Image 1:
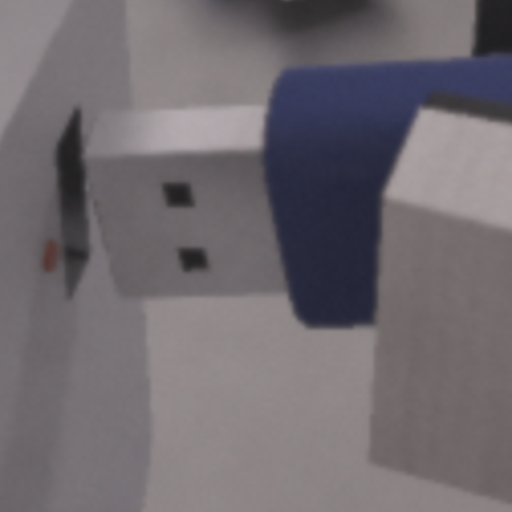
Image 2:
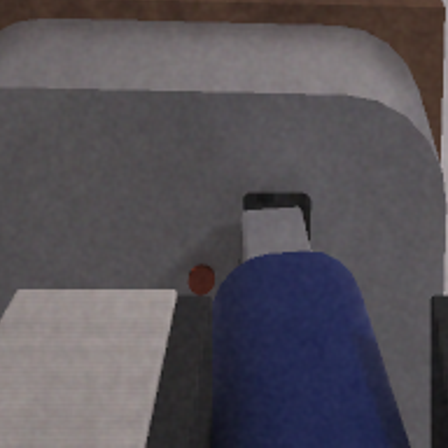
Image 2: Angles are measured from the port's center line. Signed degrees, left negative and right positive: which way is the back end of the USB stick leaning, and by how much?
+5°

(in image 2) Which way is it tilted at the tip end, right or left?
left

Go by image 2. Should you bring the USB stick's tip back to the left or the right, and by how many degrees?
The right, 5°

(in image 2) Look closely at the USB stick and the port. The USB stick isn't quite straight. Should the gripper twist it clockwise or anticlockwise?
clockwise

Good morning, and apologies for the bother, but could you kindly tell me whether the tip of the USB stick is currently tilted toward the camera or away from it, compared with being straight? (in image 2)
Away

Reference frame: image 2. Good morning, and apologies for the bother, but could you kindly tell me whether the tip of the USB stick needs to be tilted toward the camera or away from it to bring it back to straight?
Toward

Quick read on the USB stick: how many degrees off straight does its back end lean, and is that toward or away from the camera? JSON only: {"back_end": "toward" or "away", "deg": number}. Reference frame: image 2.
{"back_end": "toward", "deg": 8}
